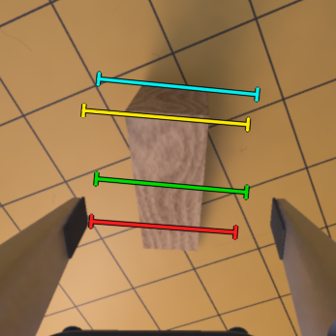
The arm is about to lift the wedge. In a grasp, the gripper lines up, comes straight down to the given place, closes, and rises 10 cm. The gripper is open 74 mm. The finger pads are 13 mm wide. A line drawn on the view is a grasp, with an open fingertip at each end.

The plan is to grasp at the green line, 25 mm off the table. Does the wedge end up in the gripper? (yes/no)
yes
